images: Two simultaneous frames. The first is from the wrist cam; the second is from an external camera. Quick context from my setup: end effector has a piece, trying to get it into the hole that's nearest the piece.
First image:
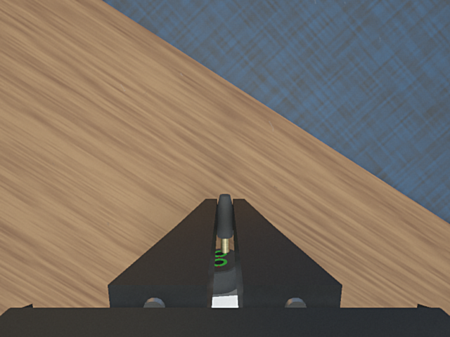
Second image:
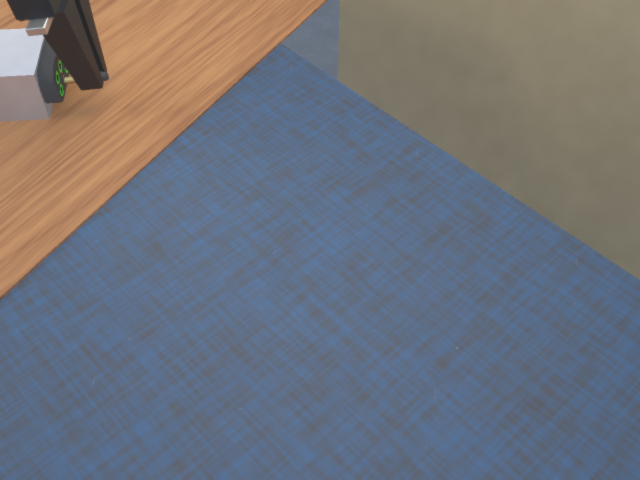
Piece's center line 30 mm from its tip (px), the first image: (225, 205)
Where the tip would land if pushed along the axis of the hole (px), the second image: (56, 81)
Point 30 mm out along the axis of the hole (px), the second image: (94, 76)

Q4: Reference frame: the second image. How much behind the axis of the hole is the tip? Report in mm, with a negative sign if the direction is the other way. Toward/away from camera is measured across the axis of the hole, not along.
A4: -3.4

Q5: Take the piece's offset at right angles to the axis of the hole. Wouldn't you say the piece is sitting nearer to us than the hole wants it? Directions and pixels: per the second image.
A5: Yes
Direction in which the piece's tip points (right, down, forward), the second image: [-0.99, 0.08, 0.10]
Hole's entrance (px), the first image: (219, 262)
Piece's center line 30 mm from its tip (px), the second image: (99, 77)
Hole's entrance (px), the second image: (57, 77)
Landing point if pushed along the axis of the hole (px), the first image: (225, 261)
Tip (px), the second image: (64, 80)
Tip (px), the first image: (225, 251)

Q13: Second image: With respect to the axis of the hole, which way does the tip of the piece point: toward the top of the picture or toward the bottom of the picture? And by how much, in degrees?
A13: Down, 3 deg

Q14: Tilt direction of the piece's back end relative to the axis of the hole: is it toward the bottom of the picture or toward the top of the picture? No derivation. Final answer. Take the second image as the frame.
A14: Up
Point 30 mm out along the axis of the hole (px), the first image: (215, 215)

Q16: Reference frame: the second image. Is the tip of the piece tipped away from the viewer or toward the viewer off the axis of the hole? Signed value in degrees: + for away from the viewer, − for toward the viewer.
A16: 8

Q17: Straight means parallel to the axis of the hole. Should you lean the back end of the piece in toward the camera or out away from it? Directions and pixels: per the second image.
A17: away
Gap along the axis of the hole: 6.4 mm
